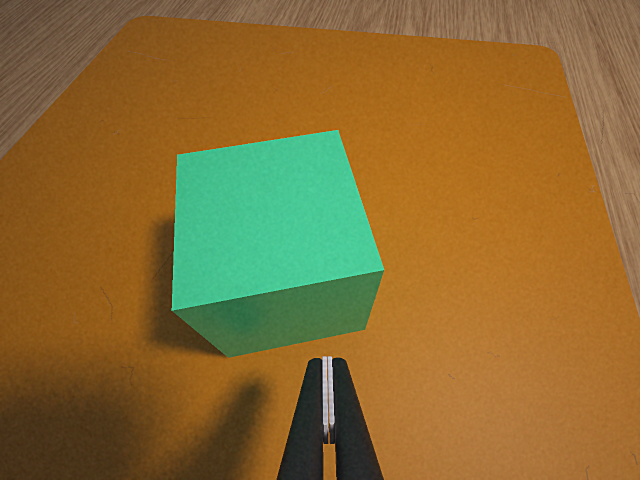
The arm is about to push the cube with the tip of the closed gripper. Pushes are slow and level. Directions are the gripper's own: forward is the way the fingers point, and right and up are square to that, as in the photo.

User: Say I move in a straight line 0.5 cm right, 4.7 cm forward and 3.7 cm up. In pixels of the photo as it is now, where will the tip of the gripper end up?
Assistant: (337, 195)

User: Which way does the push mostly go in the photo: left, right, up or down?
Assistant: up

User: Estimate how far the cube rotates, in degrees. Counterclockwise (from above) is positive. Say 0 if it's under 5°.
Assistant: 36

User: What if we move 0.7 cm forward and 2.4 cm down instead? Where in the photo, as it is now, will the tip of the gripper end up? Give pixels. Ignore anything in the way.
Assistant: (328, 408)

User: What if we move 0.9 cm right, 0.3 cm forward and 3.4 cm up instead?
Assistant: (360, 248)
